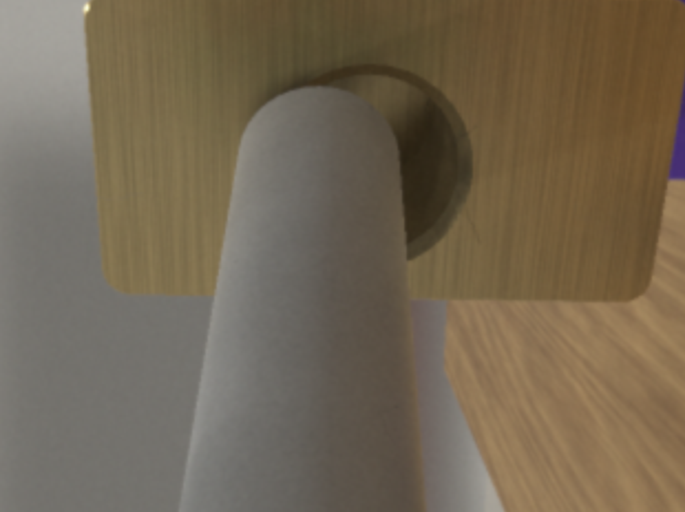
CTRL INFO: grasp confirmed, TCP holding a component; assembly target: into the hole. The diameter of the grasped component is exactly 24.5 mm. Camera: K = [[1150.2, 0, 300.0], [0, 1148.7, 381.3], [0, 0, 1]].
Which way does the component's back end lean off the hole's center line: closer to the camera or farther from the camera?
Farther
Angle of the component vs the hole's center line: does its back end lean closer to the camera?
No
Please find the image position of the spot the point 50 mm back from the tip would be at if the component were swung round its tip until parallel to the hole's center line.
(318, 292)
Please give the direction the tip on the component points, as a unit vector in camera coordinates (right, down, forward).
[0.03, -0.61, 0.79]
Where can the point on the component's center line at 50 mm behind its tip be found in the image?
(310, 356)
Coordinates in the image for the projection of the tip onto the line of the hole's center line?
(367, 176)
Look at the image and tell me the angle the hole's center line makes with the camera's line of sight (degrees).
18°
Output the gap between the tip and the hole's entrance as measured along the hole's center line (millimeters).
2.3 mm
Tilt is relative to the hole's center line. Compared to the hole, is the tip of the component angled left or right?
Right.
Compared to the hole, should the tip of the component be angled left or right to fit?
Left.
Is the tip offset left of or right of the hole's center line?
Left
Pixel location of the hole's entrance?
(366, 171)
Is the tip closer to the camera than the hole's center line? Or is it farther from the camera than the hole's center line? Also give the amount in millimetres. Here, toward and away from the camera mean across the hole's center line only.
Closer, 2.7 mm
